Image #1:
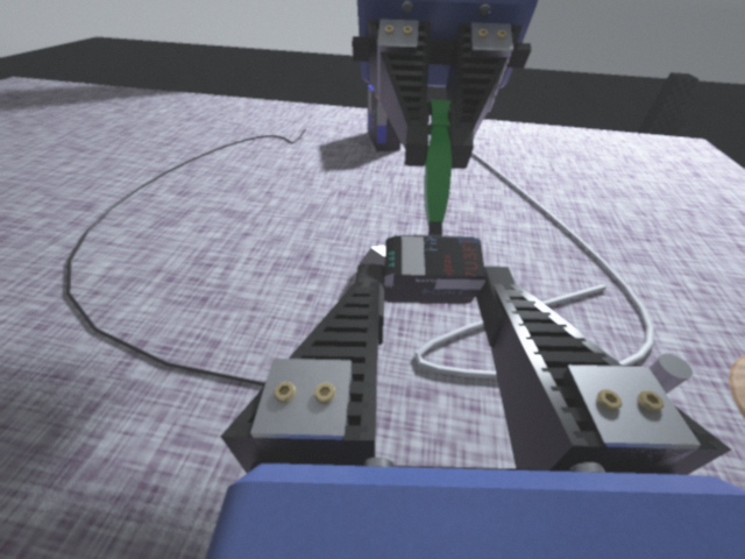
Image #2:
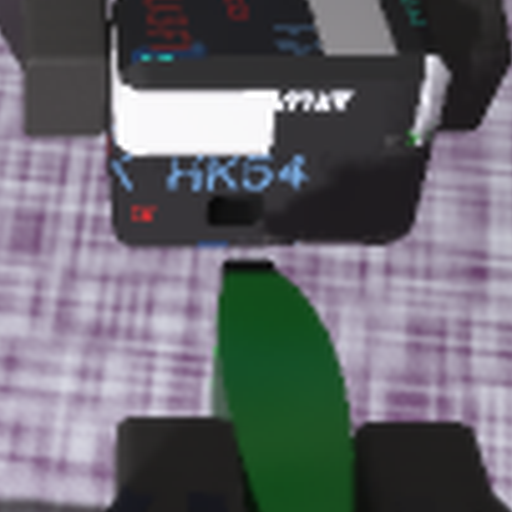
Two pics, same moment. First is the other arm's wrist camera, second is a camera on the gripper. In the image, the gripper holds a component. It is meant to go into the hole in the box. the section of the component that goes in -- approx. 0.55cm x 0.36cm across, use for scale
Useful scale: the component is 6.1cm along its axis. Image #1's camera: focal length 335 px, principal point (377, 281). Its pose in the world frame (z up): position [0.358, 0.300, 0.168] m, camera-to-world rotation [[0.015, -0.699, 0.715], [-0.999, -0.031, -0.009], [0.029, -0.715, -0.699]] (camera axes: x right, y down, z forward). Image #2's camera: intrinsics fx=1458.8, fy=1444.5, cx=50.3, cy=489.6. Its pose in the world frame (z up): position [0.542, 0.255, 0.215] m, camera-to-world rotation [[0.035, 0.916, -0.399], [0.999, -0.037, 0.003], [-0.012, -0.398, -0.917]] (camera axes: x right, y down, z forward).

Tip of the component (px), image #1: (435, 235)
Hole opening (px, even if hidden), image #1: (436, 258)
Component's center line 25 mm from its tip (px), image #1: (437, 178)
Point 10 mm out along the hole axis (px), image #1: (435, 236)
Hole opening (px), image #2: (235, 211)
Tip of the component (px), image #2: (247, 274)
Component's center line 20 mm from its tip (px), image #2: (267, 375)
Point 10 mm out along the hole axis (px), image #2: (247, 270)
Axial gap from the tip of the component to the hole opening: 10.5 mm
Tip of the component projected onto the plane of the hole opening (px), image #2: (235, 211)
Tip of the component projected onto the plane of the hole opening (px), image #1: (436, 258)

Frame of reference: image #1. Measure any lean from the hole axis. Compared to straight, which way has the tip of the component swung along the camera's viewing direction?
Away from the camera

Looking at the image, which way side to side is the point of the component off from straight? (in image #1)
Left

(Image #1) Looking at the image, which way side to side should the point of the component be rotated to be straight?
Right

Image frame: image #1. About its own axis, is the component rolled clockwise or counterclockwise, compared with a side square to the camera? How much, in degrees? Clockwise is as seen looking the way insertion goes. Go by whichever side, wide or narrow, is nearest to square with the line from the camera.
Hard to tell from this view: probably between 7° clockwise and 31° counterclockwise. I'd look again from closer, or from another side.
